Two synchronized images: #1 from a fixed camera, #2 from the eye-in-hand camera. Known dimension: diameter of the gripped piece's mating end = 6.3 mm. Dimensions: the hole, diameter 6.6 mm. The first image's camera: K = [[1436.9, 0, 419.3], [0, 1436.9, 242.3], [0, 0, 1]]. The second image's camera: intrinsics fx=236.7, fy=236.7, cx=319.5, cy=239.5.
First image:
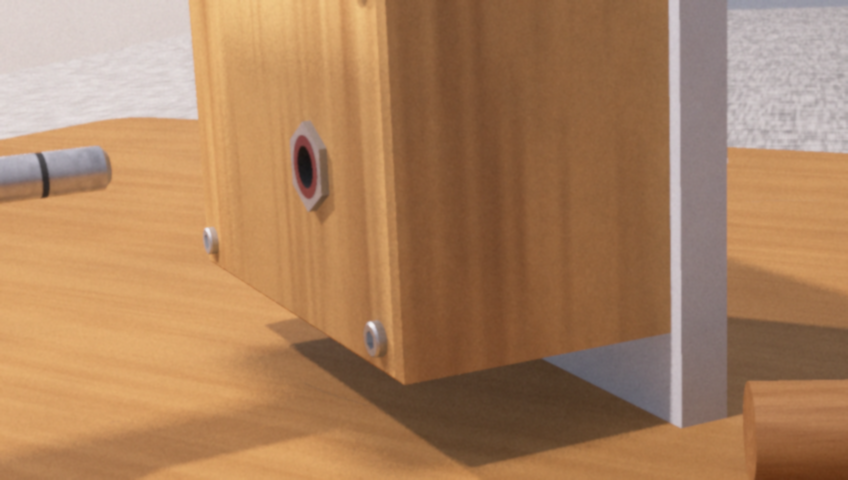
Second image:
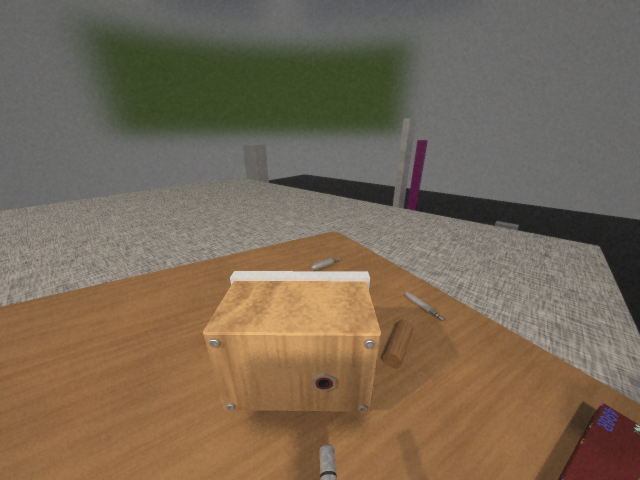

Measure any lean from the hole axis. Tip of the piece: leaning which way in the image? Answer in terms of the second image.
Left

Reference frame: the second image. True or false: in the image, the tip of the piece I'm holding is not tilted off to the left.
False

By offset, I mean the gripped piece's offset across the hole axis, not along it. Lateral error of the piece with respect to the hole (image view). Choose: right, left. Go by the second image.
Right

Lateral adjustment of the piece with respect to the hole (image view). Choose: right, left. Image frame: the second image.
Left

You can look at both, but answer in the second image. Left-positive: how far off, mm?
-1.1 mm

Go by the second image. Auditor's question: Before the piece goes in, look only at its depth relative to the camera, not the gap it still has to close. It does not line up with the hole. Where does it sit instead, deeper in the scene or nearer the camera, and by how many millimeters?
Nearer the camera, 3.6 mm

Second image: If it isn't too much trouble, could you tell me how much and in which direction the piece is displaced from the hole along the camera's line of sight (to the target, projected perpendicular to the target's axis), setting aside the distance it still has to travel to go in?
3.6 mm toward the camera
